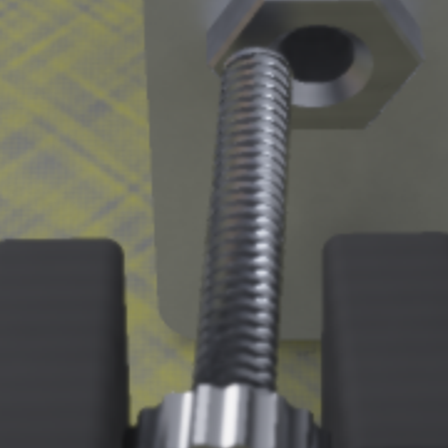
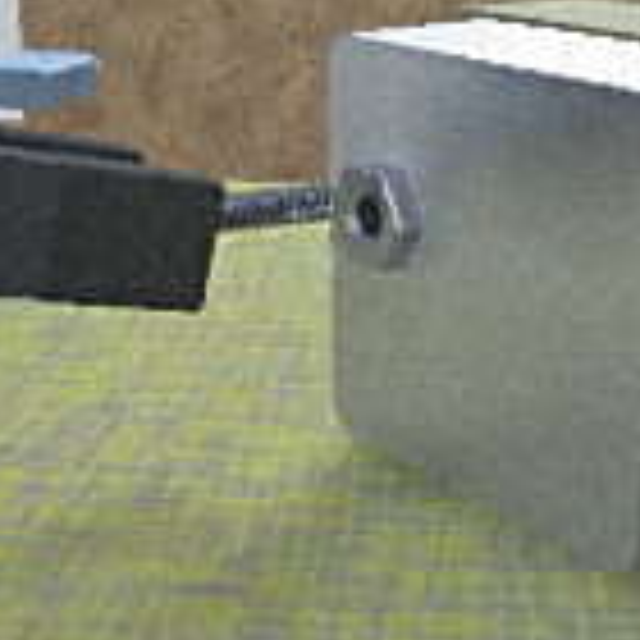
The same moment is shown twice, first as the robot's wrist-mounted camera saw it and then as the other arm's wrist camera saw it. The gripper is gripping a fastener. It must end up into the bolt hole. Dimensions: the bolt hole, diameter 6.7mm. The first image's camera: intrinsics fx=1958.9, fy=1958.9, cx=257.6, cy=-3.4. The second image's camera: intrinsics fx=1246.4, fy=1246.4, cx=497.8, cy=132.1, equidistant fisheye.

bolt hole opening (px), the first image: (316, 66)
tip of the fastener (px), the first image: (257, 72)
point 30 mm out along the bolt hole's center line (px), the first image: (335, 354)
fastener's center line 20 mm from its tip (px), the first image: (244, 250)
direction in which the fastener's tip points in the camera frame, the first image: [0.05, -0.62, 0.78]
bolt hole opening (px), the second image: (362, 218)
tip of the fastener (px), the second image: (328, 200)
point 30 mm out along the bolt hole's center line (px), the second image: (191, 255)
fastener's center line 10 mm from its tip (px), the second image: (271, 207)
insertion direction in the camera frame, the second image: [0.72, -0.13, 0.68]
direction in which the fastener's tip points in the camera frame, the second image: [0.77, -0.07, 0.64]
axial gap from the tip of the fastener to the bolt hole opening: 2.8 mm
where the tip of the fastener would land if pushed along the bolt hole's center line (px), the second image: (342, 197)
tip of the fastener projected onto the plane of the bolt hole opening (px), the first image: (256, 48)

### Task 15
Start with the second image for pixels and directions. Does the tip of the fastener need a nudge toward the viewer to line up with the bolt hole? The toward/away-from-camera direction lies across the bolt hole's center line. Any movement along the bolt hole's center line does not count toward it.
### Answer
yes

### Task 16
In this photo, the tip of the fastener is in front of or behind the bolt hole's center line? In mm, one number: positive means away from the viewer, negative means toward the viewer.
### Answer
4.0

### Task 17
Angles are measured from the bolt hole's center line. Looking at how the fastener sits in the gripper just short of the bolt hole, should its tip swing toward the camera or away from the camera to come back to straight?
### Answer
Its tip should swing 3° away from the camera.

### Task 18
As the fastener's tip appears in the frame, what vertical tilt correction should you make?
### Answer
Tip tilted up

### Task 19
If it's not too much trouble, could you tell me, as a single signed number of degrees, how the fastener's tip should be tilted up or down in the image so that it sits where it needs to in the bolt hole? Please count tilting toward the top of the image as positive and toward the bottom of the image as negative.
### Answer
+4°

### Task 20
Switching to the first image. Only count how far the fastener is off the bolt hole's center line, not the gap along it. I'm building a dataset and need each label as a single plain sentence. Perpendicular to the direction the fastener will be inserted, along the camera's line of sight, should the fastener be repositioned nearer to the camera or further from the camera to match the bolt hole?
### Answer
It should be repositioned further from the camera.

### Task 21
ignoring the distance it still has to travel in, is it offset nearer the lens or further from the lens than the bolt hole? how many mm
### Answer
nearer the lens, 2.4 mm
